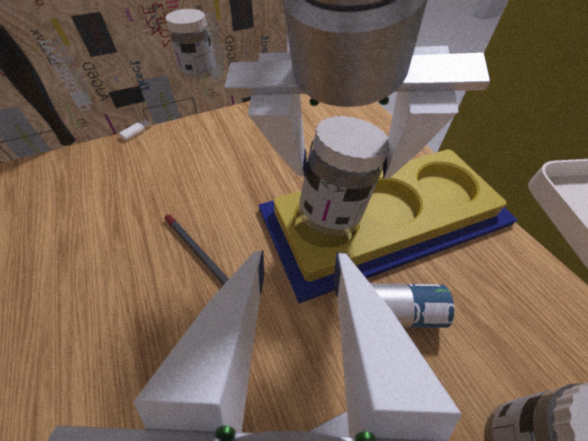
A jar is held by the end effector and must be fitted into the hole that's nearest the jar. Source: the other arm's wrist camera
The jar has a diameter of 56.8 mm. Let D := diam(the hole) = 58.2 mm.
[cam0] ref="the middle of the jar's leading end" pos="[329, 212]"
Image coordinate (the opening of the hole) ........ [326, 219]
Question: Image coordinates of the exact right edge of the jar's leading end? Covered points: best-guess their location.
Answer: [358, 219]

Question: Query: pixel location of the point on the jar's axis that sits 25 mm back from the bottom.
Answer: [335, 191]

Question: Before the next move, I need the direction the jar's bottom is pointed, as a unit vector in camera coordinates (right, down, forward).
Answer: [-0.13, 0.68, 0.72]

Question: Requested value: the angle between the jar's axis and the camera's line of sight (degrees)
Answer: 47

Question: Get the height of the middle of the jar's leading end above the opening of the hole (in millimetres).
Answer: 9.1

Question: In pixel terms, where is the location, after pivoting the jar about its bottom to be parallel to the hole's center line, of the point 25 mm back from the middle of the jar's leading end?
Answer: [332, 193]

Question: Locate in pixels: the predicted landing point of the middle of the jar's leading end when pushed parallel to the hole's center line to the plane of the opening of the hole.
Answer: [328, 219]

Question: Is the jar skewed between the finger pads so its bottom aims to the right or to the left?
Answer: Left

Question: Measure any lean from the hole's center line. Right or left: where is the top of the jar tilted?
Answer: right

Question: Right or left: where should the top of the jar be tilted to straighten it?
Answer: left

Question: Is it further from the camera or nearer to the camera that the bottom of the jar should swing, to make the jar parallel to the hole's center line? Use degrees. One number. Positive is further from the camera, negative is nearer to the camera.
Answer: 7

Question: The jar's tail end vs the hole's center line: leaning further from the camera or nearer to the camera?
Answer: Further
